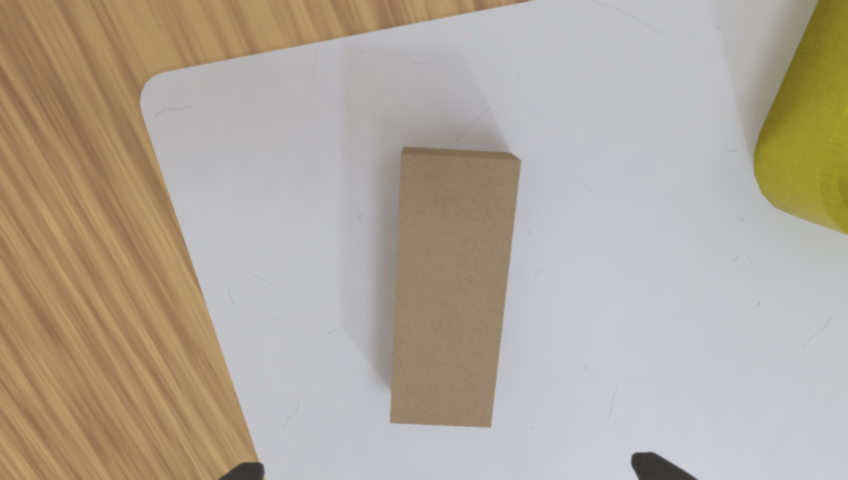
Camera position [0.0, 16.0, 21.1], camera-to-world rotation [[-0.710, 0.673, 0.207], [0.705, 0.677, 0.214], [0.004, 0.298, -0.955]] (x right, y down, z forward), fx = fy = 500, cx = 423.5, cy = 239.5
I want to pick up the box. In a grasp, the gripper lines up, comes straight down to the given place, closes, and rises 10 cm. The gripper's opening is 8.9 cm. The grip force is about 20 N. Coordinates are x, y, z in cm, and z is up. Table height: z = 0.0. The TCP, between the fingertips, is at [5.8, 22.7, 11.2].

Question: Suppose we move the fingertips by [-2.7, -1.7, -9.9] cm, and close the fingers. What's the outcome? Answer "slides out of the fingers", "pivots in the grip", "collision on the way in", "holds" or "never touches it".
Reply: holds

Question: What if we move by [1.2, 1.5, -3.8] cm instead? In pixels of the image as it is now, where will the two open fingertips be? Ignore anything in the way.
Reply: [311, 432] and [583, 425]

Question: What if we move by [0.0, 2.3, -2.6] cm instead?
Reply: [348, 449] and [643, 442]

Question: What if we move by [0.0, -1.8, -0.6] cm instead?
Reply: [214, 407] and [574, 397]
